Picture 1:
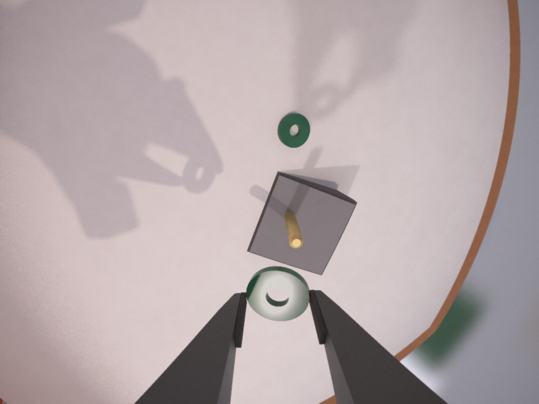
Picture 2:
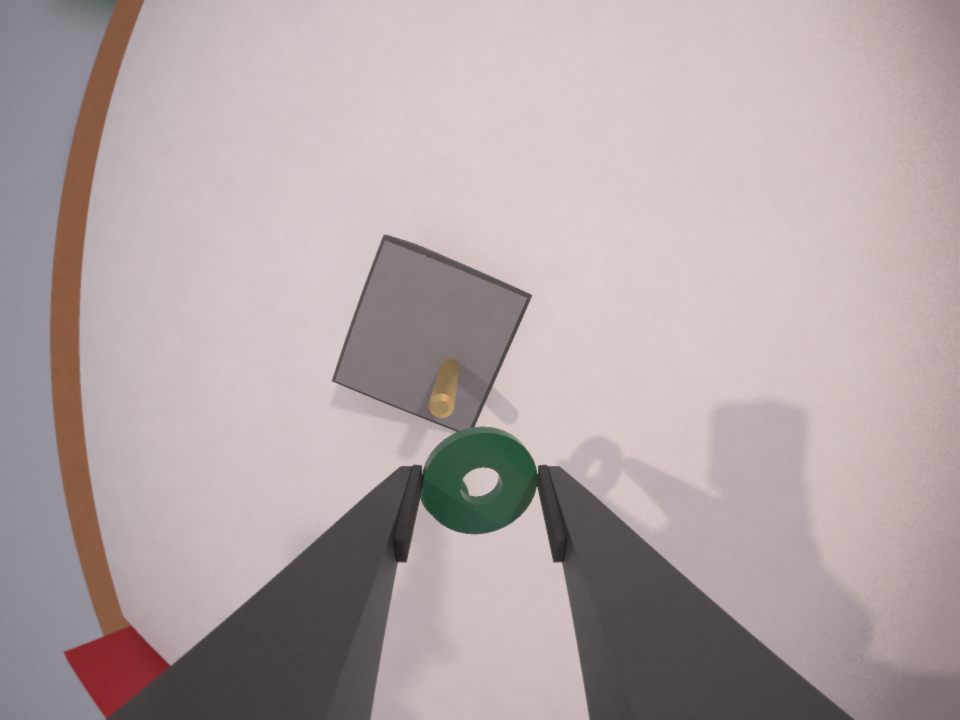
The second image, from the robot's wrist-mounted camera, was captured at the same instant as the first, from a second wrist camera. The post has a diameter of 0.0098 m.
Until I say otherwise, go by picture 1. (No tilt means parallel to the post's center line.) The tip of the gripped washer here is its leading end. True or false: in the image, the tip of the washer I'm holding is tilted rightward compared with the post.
True
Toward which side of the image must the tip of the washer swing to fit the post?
Left
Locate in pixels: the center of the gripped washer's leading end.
(278,292)
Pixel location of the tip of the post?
(296,242)
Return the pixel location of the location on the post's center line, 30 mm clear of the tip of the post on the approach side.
(301,264)
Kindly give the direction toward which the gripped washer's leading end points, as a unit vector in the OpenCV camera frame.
[0.18, -0.27, 0.95]
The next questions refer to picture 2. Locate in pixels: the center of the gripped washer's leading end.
(478,478)
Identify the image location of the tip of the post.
(440,407)
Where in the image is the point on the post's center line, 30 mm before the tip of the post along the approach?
(433,439)
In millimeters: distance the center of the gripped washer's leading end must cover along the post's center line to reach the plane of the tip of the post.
56.0 mm
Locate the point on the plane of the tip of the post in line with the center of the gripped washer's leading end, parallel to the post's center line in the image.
(478,406)
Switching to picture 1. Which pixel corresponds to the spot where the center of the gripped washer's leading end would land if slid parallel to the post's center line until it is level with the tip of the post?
(275,244)
